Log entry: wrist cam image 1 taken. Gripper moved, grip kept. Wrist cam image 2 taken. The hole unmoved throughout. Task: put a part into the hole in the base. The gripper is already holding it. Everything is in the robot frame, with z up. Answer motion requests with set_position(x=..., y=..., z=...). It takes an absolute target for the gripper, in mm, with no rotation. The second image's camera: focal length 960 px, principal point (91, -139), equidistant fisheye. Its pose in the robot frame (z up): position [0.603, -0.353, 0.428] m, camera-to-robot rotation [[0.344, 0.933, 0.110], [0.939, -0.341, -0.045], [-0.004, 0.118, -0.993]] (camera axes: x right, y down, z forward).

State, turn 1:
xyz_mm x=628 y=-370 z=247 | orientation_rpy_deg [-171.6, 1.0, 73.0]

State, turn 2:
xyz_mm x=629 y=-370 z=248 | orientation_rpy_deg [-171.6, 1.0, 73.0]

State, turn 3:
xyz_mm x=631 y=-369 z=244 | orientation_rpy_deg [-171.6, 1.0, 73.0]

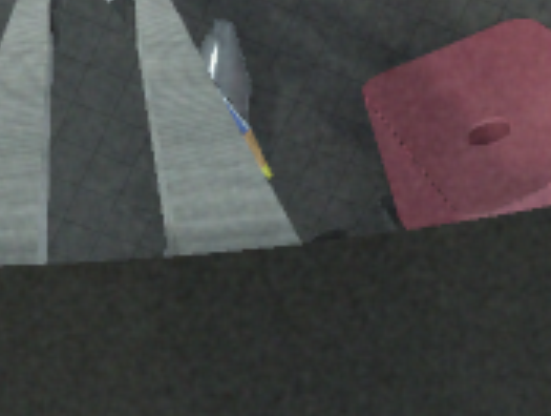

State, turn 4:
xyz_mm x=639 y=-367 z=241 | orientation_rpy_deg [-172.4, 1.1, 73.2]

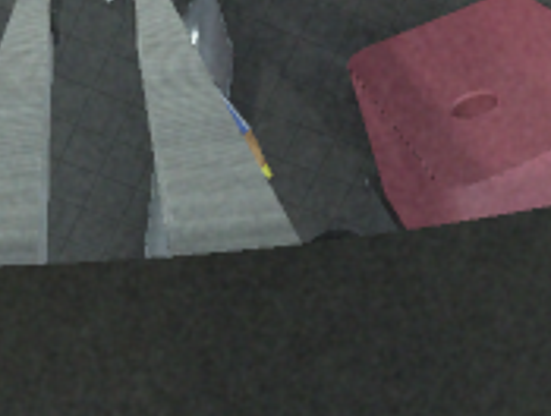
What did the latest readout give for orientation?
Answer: [-172.4, 1.1, 73.2]
